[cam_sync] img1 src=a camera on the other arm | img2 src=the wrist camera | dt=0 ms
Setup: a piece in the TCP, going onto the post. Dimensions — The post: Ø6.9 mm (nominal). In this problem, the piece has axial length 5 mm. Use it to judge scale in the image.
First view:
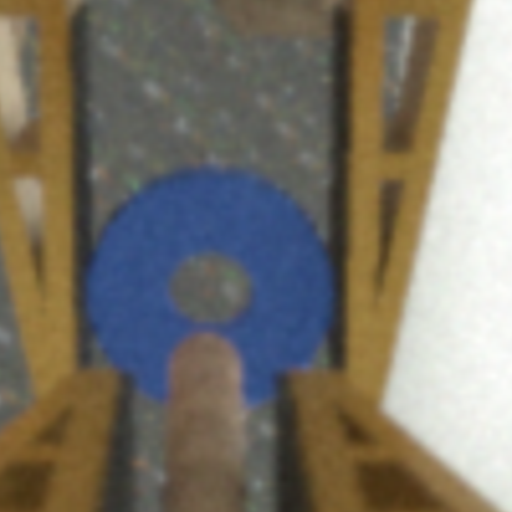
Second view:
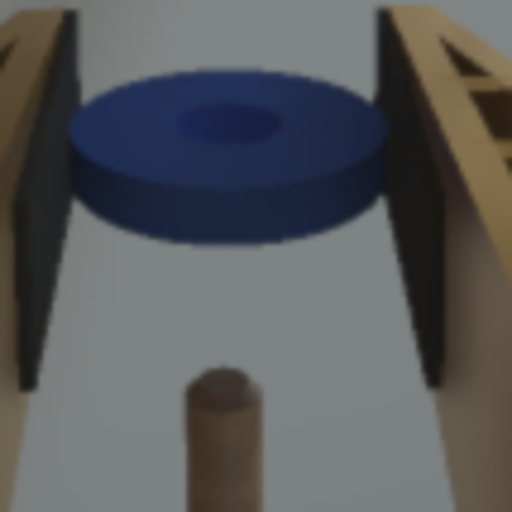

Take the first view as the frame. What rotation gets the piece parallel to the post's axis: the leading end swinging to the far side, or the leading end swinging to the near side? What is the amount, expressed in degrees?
0°

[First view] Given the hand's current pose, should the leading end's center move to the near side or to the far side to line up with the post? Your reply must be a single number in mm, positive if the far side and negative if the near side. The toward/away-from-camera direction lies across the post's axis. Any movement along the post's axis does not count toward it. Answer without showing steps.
1

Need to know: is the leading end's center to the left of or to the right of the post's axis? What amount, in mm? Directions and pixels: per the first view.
1 mm right
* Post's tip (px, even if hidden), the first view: (204, 362)
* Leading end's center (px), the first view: (210, 295)
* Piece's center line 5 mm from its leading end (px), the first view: (210, 283)
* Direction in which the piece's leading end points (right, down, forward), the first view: [0.00, 0.20, -0.98]
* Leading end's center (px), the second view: (228, 179)
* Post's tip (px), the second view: (223, 379)
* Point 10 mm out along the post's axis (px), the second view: (222, 275)
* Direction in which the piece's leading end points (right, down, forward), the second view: [0.02, 0.98, 0.19]
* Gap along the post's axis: 20 mm
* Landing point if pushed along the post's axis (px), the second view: (230, 388)
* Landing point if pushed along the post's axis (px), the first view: (211, 349)
